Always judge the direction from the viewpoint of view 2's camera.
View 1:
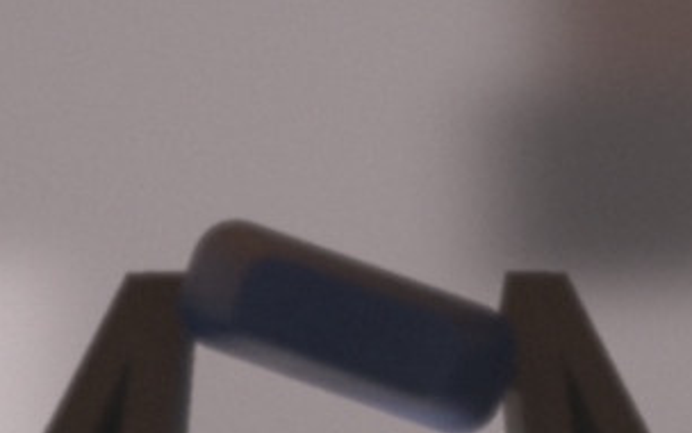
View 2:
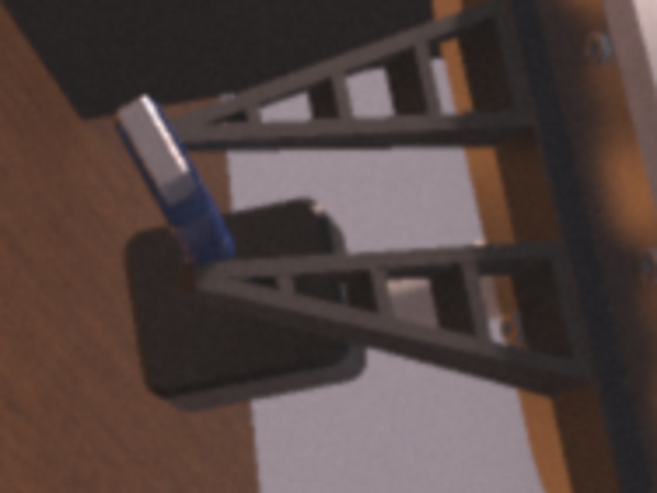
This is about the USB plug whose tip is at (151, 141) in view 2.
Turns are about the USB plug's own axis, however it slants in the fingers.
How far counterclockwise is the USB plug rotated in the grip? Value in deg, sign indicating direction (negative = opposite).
19.7
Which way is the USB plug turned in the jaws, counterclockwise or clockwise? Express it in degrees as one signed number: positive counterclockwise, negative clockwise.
19.7
